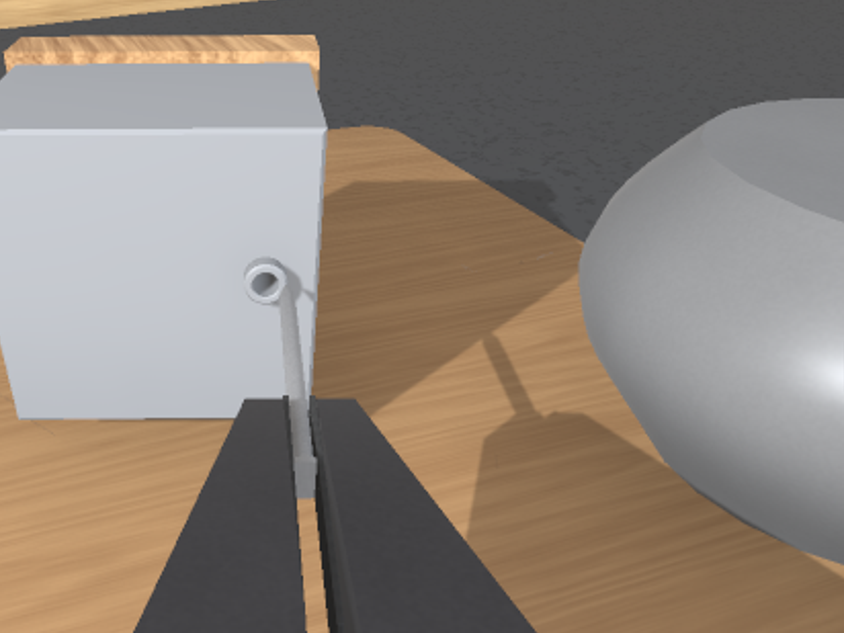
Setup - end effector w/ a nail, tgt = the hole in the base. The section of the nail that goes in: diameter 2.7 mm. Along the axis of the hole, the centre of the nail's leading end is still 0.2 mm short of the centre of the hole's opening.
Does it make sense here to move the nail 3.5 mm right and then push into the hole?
Not yet. That move goes the wrong way. Move the nail 3.5 mm left. Then slide it straight in.
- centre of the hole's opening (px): [265, 285]
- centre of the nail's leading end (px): [286, 285]
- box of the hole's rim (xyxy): [252, 273, 278, 297]
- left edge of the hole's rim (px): [252, 286]
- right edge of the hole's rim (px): [278, 284]
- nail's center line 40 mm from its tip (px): [299, 429]
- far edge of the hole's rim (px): [266, 297]
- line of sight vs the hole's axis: 27°
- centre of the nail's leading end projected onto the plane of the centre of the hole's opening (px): [286, 285]
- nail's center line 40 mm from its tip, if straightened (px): [299, 429]
